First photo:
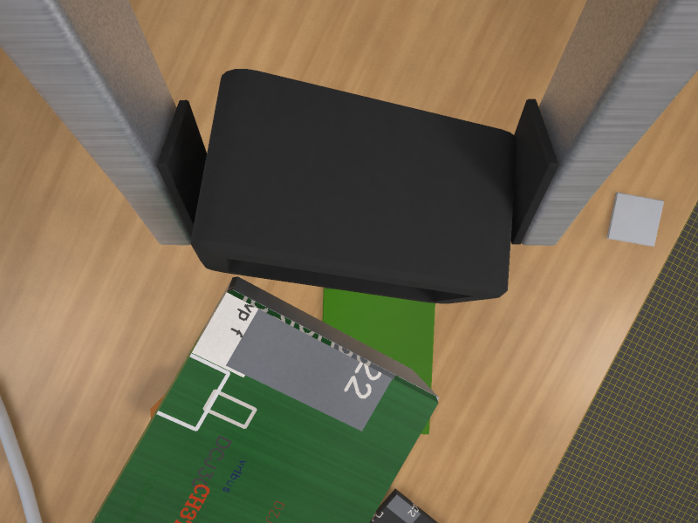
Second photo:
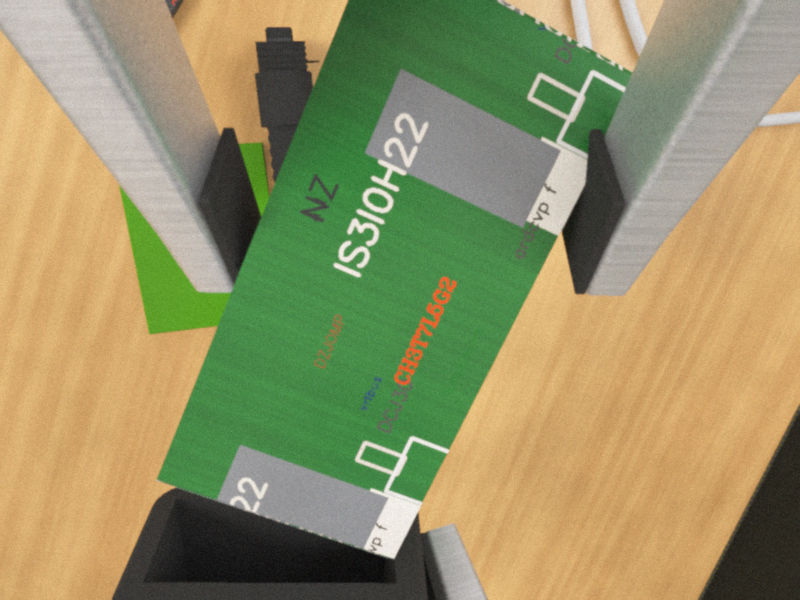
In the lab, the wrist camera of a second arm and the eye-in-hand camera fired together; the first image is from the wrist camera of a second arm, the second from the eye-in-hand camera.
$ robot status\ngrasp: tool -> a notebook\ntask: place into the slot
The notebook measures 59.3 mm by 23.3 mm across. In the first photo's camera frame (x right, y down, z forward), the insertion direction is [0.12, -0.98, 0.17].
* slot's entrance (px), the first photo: (345, 283)
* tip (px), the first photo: (333, 334)
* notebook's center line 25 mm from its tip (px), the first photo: (286, 416)
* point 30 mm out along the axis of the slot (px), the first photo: (331, 400)
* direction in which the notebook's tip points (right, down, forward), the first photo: [0.50, -0.87, 0.00]
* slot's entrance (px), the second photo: (279, 538)
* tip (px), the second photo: (284, 495)
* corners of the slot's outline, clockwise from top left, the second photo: (175, 499), (392, 502), (396, 583), (142, 582)
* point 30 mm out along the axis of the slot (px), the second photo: (278, 454)
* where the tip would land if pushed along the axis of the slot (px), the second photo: (285, 531)
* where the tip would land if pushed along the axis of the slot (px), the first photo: (339, 283)
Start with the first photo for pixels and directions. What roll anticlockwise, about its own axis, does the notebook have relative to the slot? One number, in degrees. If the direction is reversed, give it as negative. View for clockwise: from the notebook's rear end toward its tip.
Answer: -2
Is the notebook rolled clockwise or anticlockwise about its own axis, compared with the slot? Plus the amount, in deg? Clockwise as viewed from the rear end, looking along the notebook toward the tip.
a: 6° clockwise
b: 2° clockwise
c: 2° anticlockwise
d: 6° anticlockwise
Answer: b
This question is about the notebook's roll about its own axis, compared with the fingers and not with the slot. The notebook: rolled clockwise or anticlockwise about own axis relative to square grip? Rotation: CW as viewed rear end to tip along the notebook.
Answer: anticlockwise
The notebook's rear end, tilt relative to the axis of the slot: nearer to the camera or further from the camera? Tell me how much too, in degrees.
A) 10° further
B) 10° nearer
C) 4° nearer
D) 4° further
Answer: A
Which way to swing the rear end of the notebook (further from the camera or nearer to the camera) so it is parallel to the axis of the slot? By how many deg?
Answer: 10° nearer
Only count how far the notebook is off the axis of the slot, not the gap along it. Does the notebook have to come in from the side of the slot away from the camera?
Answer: Yes
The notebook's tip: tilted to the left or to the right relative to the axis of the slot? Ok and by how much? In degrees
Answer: 23° right
